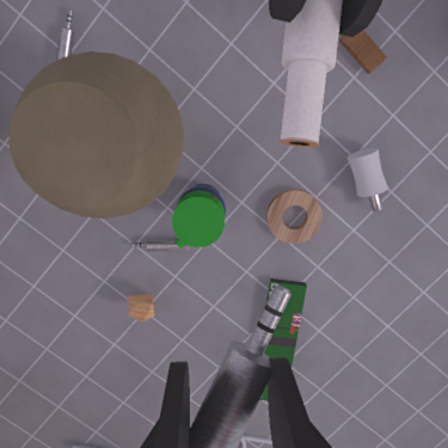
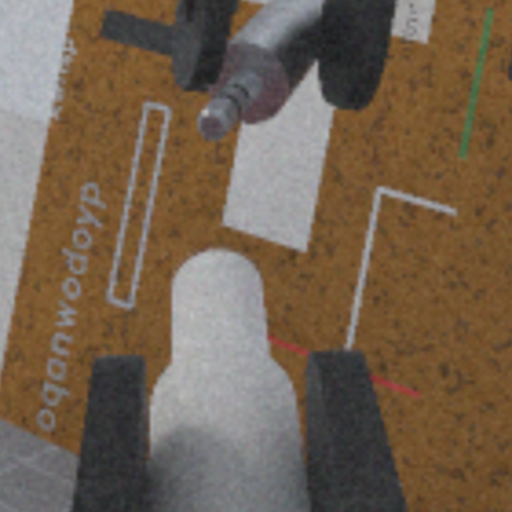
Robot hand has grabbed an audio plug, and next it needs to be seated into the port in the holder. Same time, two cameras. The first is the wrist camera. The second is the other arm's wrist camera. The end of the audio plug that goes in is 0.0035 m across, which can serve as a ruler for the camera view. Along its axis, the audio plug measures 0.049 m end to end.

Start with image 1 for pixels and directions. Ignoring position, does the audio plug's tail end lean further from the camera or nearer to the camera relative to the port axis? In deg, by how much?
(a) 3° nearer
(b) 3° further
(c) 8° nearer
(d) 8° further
a
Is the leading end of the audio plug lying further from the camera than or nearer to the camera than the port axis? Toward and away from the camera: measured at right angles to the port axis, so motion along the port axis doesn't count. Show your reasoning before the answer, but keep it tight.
Image 1: tip at [284, 288], port at [299, 143]
Image 2: tip at [211, 126], port at [217, 287]
Let g be the gap along the axis, d the offset away from image 1's camera, and s the offset to the right in image 1
s ≈ 0.2 mm
In image 1 it looks 27.6 mm out along the axis: 0.98 g + 0.17 d = 27.6
In image 2 it looks 15.9 mm out along the axis: 0.53 g - 0.77 d + 0.35 s = 15.9
Solving: g = 28.3 mm, d = -1.0 mm
Answer: Nearer
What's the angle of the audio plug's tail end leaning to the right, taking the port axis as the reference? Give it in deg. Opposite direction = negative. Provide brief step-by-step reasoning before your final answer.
Tip at [284, 288]
30 mm back along its center line: [217, 429]
If it were straight, that would be at [266, 443]
The difference has a component of 50.1 px to the left
At about 5.22 px/mm, that's 50.1 / 5.22 = 9.6 mm
Its tail end leans asin(9.6 / 30) = 19° that way, so its tip points to the right
Answer: -19
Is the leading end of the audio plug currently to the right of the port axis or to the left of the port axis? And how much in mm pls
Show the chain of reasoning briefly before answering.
Tip at [284, 288], port at [299, 143]
Gap along the axis ≈ 28.2 mm
Pushed straight in, it lands at [300, 142]
Its miss has a component of 1.3 px to the right
Scale that way ≈ 5.2 px/mm
Offset = 1.3 / 5.2 = 0.2 mm
Answer: Right, 0.2 mm
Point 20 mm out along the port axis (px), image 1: [287, 245]
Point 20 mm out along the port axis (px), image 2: [211, 174]
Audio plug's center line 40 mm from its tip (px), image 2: [299, 21]
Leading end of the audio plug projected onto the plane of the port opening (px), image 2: [219, 274]
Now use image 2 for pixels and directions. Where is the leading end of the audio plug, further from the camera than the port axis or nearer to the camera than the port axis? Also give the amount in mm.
Nearer, 1.2 mm
